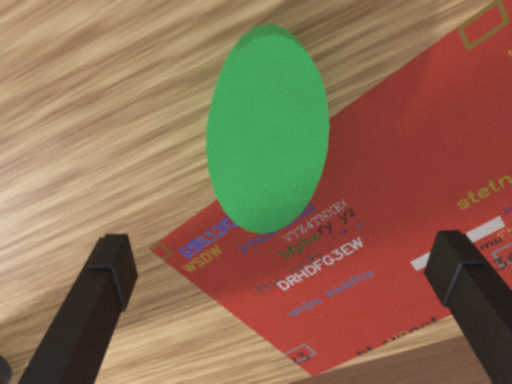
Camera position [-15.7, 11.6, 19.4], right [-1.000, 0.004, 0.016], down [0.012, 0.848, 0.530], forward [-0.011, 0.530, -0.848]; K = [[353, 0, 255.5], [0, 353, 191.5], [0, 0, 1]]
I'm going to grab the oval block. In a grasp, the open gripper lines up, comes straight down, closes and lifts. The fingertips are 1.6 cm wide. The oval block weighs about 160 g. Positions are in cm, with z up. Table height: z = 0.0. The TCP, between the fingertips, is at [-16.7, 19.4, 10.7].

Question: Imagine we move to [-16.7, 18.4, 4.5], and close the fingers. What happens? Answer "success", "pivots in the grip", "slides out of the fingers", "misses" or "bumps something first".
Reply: misses

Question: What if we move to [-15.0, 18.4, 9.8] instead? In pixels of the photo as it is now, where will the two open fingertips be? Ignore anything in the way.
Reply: [83, 216] and [376, 213]
